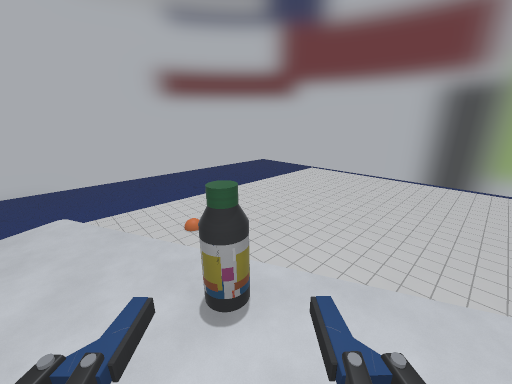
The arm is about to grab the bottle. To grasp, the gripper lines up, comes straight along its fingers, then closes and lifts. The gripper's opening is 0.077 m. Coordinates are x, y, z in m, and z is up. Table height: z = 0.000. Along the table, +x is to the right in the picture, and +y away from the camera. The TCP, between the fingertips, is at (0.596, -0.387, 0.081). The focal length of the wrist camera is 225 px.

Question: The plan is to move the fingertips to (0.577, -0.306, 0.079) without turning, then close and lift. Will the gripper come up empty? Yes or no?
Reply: Yes

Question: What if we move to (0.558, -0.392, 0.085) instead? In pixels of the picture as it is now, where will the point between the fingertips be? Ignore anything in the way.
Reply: (149, 306)

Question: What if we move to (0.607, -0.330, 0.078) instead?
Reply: (255, 249)
